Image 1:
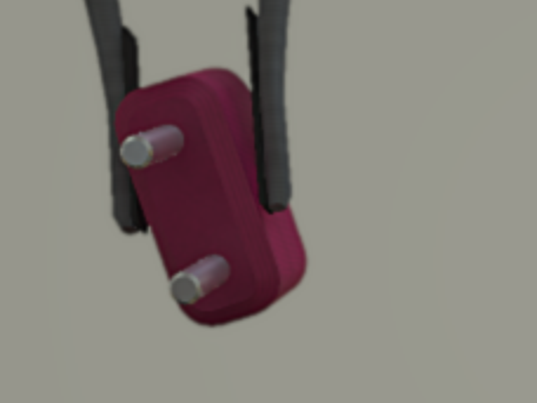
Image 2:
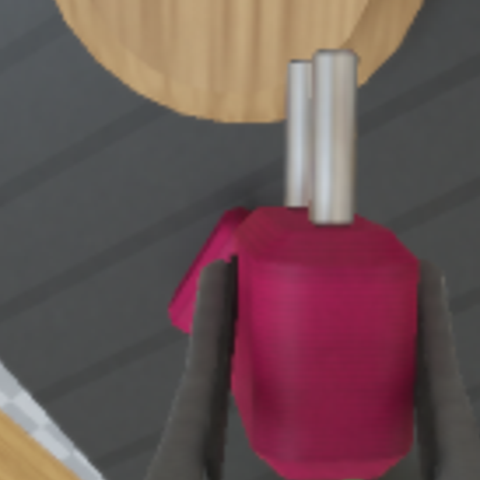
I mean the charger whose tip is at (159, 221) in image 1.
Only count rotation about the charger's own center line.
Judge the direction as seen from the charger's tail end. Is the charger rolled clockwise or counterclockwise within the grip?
Clockwise
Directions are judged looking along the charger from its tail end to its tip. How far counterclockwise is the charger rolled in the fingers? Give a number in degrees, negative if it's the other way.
-9
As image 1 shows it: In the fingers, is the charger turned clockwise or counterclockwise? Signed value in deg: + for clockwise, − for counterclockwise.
-9
